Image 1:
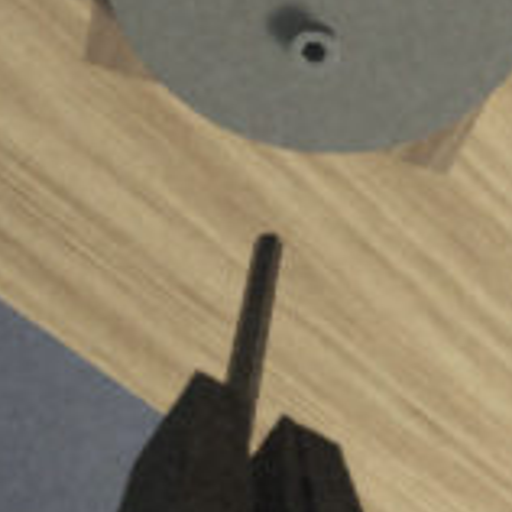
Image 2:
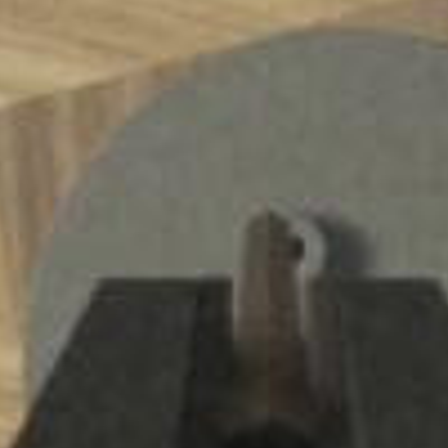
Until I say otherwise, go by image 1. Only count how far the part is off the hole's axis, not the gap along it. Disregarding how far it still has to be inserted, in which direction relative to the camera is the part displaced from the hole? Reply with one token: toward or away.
away
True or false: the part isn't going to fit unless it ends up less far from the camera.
True
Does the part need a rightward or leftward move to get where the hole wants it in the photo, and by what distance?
Rightward, 1.2 mm
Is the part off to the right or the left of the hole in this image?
The left
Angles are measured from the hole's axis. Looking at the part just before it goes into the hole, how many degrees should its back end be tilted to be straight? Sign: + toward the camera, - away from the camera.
-6°
